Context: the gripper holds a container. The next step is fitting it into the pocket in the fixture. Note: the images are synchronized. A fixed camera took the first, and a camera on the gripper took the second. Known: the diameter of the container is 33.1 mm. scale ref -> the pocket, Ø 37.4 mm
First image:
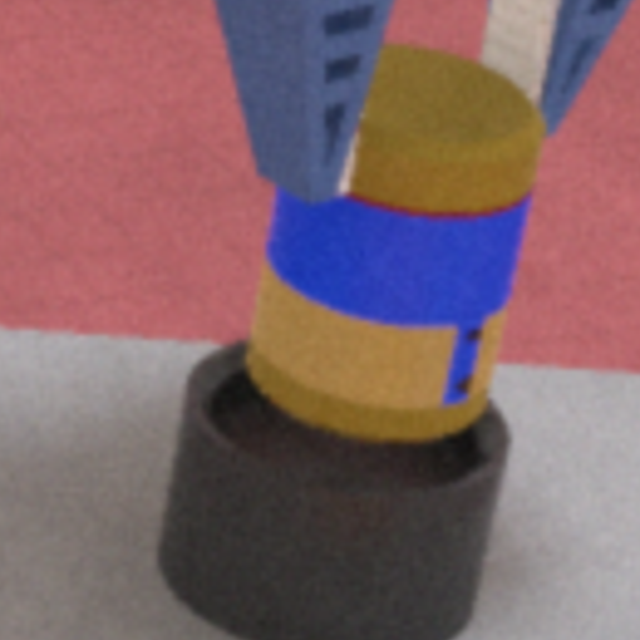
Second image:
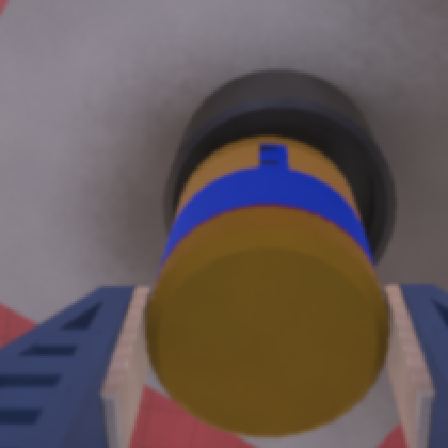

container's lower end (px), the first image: (364, 390)
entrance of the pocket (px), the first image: (348, 412)
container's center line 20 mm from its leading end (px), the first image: (390, 257)
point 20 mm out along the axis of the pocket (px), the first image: (374, 280)
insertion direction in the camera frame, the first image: [-0.16, 0.81, 0.57]
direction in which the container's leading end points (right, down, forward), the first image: [-0.16, 0.81, 0.57]
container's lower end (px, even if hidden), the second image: (267, 217)
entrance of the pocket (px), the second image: (280, 211)
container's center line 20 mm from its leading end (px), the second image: (267, 265)
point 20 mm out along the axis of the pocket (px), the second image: (282, 257)
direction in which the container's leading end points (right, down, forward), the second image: [-0.01, -0.36, 0.93]
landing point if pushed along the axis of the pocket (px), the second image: (267, 212)
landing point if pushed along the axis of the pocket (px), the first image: (361, 408)
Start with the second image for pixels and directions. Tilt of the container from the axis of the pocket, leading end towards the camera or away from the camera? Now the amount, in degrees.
0 deg
